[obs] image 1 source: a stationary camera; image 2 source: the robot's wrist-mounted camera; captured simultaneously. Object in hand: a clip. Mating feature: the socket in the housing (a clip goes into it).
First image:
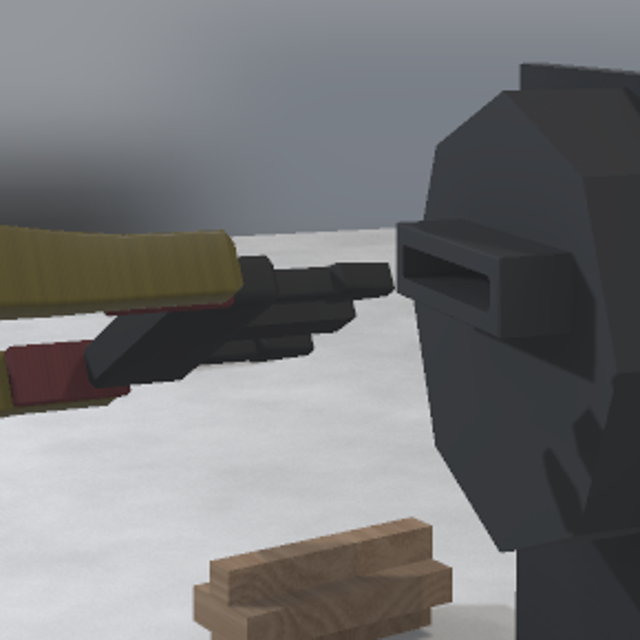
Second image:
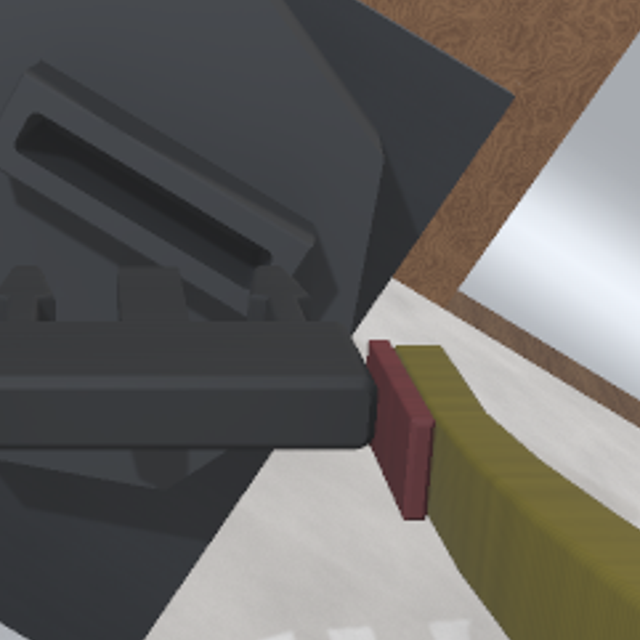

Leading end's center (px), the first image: x=345, y=311
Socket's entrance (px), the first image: x=443, y=276
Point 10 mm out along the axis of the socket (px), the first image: x=391, y=280
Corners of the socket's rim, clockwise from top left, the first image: x=402, y=244, x=489, y=276, x=489, y=313, x=402, y=277
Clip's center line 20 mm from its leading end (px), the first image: x=240, y=319
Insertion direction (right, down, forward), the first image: [0.92, -0.04, 0.39]
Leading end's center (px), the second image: x=147, y=285
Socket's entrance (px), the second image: x=142, y=201
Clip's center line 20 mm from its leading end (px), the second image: x=155, y=343
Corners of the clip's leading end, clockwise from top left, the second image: x=11, y=266, x=284, y=266, x=282, y=304, x=11, y=304
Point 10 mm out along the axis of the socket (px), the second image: x=133, y=217
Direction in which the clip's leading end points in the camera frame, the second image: [0.00, -0.33, 0.94]
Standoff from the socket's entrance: 20.9 mm
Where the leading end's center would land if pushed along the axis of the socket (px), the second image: x=165, y=245
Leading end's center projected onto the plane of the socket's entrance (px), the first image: x=456, y=302
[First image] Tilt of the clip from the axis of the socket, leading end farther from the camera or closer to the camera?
Farther
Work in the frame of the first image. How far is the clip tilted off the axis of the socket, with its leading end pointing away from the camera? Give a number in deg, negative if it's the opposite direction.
10
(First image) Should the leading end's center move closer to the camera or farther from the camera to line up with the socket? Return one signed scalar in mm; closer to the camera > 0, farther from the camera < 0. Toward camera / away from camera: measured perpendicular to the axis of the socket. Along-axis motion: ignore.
-5.0
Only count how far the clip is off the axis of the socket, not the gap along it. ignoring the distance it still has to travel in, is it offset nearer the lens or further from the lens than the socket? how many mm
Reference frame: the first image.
nearer the lens, 5.0 mm
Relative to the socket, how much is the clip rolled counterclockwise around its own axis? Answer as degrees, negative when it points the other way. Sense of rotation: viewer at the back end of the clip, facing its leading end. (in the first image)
29
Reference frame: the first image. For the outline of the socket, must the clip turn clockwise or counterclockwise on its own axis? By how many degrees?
29° clockwise
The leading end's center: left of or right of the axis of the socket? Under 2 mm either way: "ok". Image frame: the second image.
Right
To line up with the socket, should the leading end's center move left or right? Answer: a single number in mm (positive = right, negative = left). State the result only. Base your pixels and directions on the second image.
-3.2
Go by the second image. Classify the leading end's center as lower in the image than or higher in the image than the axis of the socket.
Lower
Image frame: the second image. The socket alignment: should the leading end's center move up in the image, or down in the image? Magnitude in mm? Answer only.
6.1 mm up
